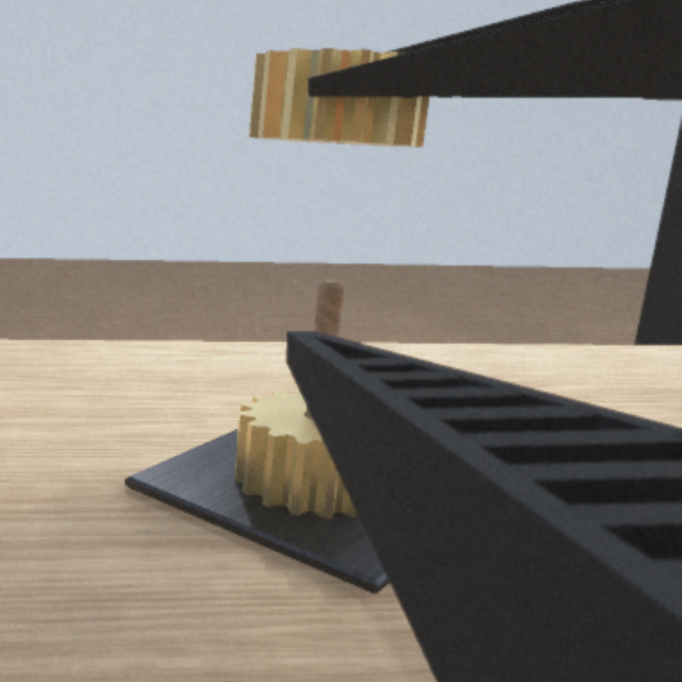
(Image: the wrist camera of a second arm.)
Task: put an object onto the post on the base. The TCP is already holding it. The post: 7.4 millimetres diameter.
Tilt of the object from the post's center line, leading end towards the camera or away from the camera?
towards
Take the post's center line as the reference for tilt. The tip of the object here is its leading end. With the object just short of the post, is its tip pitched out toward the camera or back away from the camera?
Out toward the camera
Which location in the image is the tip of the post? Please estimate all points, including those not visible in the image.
x=331, y=281
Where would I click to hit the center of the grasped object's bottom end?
x=333, y=142
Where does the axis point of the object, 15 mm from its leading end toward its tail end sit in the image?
x=339, y=87
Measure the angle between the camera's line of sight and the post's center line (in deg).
78
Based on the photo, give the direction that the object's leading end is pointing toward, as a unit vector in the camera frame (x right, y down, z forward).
[-0.06, 0.97, 0.22]
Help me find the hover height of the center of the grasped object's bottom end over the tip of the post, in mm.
40
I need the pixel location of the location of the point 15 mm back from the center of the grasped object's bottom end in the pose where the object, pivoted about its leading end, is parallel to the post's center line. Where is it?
x=339, y=86
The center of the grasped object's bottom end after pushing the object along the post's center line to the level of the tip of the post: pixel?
x=320, y=280
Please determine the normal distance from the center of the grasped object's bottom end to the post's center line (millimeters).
3
